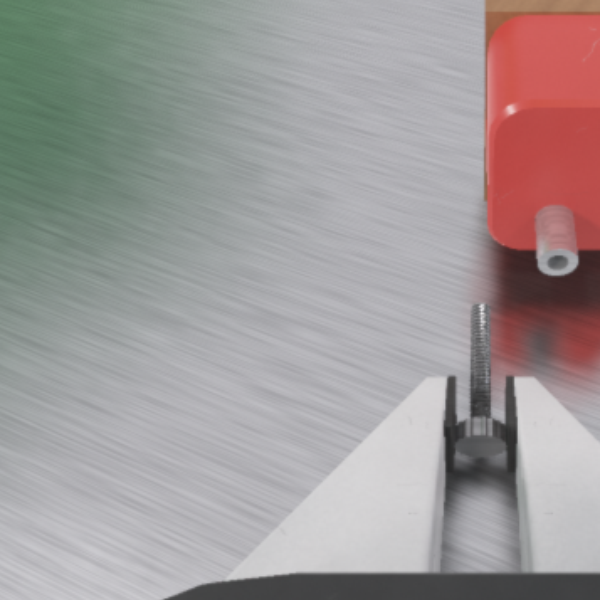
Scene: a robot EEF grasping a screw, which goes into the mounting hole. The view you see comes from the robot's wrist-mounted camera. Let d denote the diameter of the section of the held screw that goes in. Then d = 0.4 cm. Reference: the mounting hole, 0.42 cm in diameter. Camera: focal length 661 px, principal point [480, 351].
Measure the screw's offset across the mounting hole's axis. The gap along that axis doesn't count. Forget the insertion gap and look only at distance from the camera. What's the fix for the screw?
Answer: Move it toward the camera.
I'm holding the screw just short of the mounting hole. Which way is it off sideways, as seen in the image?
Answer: Left.
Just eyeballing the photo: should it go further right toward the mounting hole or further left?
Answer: It should go further right.
